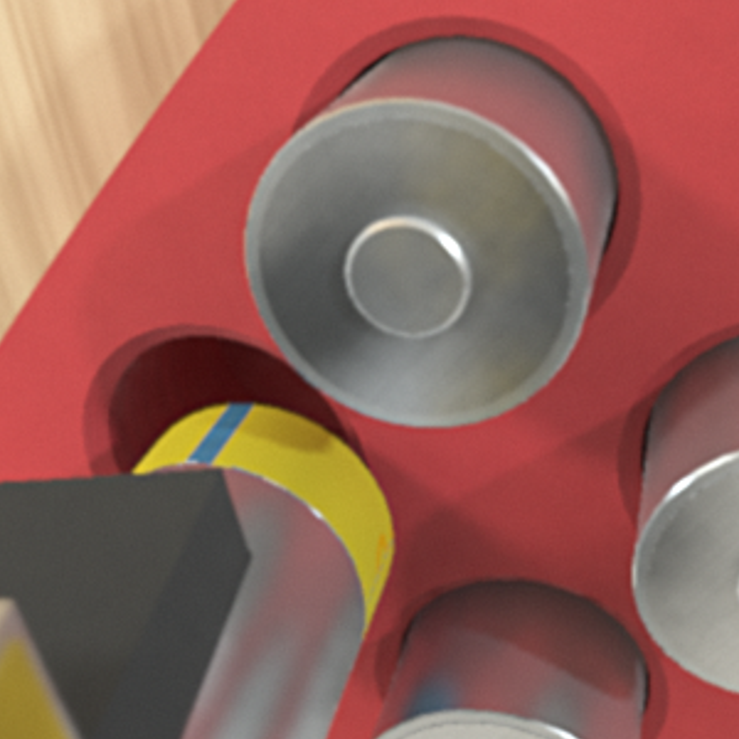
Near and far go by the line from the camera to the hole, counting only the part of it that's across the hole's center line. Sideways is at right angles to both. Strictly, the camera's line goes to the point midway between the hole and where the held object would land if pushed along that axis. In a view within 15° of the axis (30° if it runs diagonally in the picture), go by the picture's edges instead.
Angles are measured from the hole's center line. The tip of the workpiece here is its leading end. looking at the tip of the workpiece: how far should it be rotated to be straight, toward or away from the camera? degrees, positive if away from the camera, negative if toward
-5°
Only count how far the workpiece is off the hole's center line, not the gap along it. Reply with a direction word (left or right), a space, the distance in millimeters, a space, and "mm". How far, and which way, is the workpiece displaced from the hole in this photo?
right 6.7 mm
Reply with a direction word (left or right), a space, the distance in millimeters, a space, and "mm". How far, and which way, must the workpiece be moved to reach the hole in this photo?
left 6.7 mm
